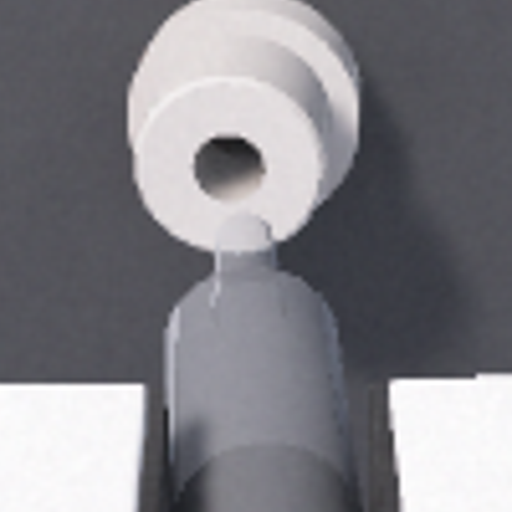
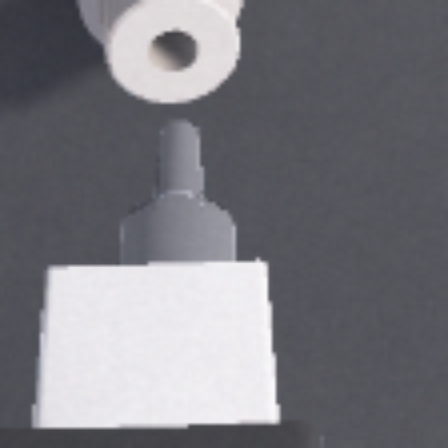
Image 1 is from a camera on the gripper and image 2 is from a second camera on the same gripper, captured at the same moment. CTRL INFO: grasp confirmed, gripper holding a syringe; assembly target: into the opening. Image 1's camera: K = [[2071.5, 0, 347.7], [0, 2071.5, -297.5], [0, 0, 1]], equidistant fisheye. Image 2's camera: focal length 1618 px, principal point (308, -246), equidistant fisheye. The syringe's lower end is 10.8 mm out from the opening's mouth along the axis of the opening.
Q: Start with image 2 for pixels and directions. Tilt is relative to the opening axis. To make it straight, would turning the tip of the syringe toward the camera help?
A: No

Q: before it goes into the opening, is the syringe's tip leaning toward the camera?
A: yes

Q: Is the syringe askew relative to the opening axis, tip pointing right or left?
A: right

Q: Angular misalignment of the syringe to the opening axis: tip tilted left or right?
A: right

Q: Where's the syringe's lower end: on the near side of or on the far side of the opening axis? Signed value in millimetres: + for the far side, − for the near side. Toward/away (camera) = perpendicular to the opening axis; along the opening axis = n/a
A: 1.9

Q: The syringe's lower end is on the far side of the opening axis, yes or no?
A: yes

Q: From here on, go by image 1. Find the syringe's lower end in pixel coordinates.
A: (244, 236)

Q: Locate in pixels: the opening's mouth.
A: (229, 168)

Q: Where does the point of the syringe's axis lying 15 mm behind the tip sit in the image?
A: (253, 361)

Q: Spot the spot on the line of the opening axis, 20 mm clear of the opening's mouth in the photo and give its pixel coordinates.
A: (197, 279)

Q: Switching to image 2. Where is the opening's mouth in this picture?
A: (173, 51)

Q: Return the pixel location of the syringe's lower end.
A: (179, 134)

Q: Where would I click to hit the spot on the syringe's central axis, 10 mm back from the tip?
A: (178, 212)

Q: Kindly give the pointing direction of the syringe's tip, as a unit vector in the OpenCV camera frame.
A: [-0.05, -0.51, 0.86]

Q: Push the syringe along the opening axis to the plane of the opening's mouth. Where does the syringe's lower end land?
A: (166, 68)

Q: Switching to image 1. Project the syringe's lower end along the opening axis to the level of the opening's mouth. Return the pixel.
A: (258, 179)
